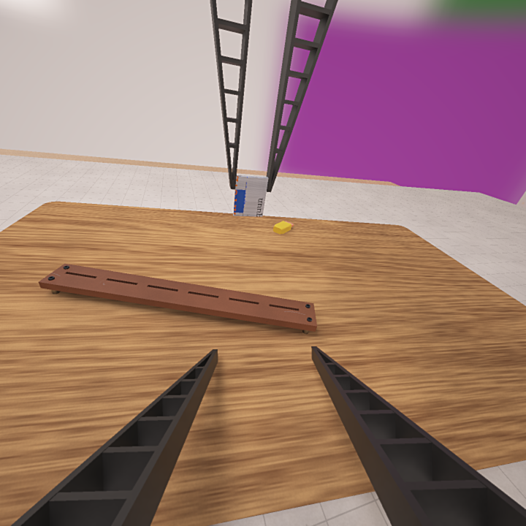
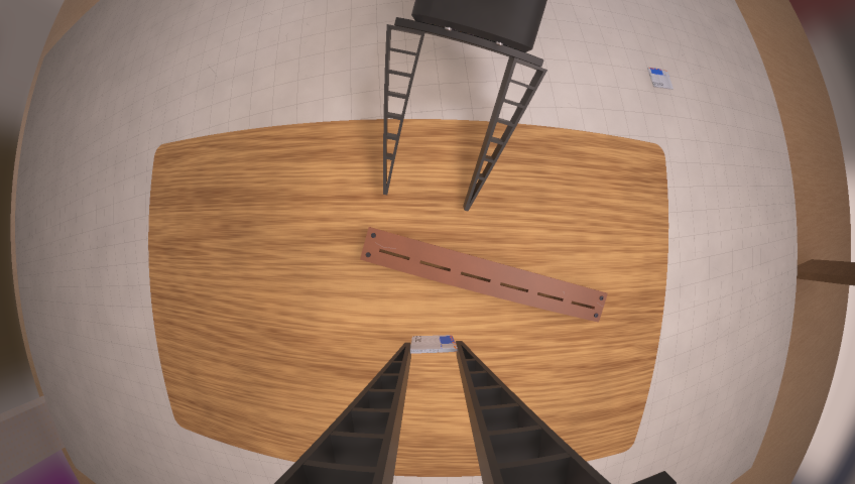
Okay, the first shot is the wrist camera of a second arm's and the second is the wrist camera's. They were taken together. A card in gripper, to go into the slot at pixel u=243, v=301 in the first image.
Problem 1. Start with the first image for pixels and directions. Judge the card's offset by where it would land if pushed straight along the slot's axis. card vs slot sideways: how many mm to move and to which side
5.4 mm, right
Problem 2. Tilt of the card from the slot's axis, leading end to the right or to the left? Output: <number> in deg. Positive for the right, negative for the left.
0.3
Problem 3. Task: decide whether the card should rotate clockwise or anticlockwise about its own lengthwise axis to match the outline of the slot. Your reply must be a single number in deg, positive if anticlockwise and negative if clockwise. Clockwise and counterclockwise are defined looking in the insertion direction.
-17.3
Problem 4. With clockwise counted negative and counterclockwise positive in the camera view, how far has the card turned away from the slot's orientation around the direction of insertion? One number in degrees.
+17.3°
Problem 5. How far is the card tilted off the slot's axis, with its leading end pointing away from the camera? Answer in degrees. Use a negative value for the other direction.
5.6
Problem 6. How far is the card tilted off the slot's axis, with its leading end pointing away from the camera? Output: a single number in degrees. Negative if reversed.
5.6
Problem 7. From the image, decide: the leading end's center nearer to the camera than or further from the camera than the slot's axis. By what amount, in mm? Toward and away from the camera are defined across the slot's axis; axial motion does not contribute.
Further, 37.9 mm
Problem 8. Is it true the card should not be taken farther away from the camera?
Yes
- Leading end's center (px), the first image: (247, 215)
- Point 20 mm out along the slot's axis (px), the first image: (246, 280)
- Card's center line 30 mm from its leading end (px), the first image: (252, 179)
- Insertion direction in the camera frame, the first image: [-0.14, 0.84, 0.52]
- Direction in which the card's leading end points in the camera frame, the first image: [-0.14, 0.79, 0.60]
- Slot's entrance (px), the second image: (435, 266)
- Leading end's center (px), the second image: (432, 337)
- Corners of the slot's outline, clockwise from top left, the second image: (420, 260), (450, 268), (450, 271), (419, 263)
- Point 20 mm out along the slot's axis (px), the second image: (435, 268)
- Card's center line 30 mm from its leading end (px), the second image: (433, 349)
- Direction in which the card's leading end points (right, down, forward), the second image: [-0.03, 0.08, 1.00]
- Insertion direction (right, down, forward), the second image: [0.00, -0.01, 1.00]
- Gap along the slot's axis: 56.9 mm
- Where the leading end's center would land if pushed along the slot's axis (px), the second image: (431, 314)
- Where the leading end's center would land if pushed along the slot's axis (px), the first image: (241, 273)
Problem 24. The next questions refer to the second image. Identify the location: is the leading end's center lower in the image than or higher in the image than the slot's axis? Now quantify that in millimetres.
Lower, 38.2 mm
